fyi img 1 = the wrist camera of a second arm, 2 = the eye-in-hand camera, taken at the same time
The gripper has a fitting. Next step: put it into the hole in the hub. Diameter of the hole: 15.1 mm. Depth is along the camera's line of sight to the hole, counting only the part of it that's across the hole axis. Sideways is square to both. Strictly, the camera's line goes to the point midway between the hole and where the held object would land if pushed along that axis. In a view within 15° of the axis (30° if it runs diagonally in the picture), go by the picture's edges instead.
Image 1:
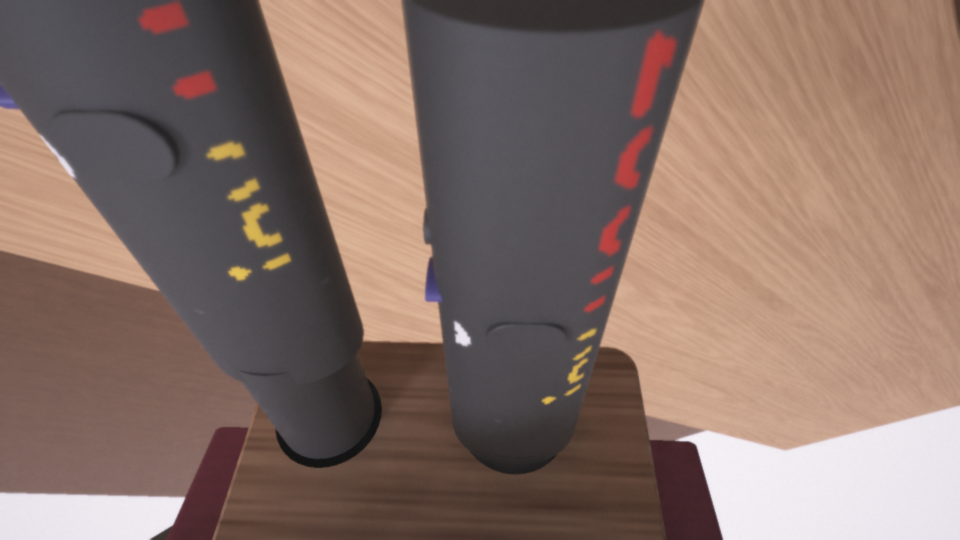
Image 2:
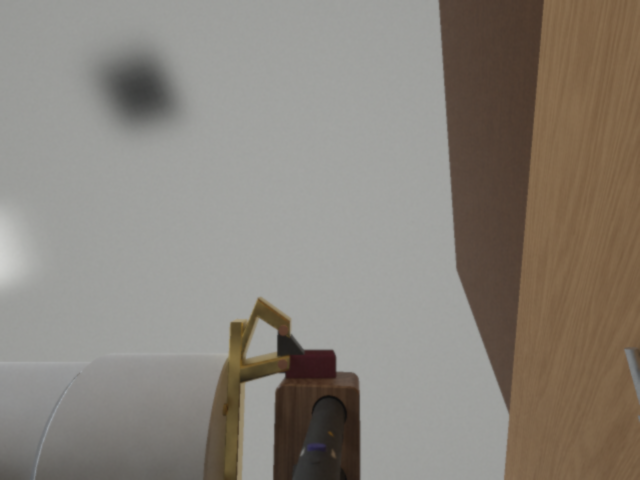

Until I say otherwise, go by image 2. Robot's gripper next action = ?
It's lined up and straight, so guide it straight in.
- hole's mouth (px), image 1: [329, 415]
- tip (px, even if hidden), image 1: [329, 414]
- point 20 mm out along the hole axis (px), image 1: [289, 340]
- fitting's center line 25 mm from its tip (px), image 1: [276, 314]
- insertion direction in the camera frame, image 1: [0.01, 0.64, 0.77]
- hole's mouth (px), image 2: [329, 413]
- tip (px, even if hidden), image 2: [329, 413]
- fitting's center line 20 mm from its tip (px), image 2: [325, 433]
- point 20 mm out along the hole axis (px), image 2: [325, 433]
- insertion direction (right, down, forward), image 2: [0.10, 0.14, 0.99]
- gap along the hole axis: 0 mm
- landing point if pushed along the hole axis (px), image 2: [329, 413]
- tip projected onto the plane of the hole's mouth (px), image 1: [329, 415]
